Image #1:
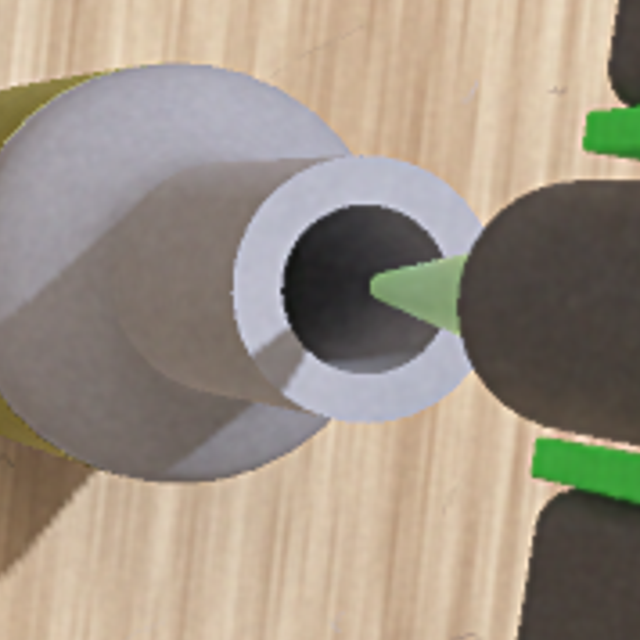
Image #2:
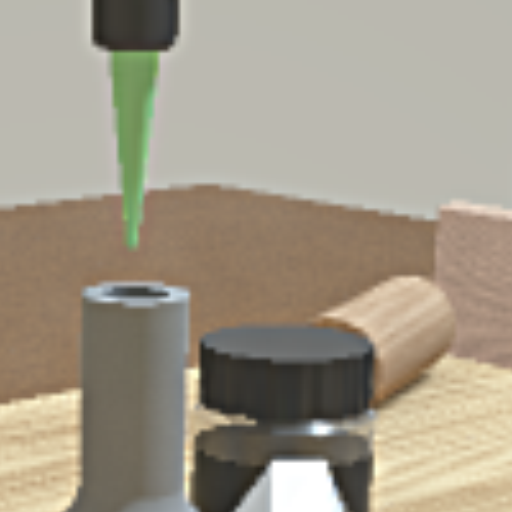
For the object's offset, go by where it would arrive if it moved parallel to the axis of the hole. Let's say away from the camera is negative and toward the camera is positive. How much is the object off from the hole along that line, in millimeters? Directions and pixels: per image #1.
+1 mm
